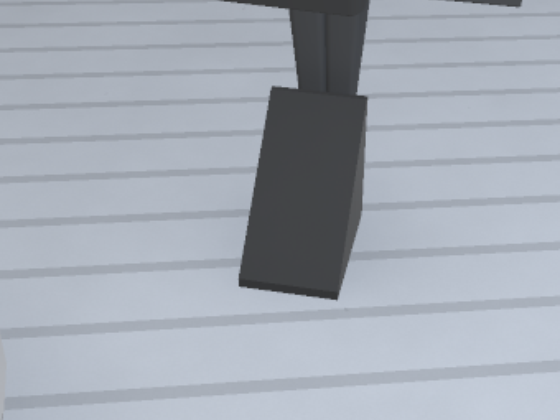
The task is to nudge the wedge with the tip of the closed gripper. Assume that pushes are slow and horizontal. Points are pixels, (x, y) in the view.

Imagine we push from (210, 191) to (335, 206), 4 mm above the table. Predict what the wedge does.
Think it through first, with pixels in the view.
In the view, it goes mostly right.
The center of mass is at (308, 197). Projected to the push's height, it's at (308, 225).
The push's line passes above the center of mass.
Pushing right, above the center of mass, turns it clockwise.
Answer: It slides, and turns clockwise by about 50° (seen from above).
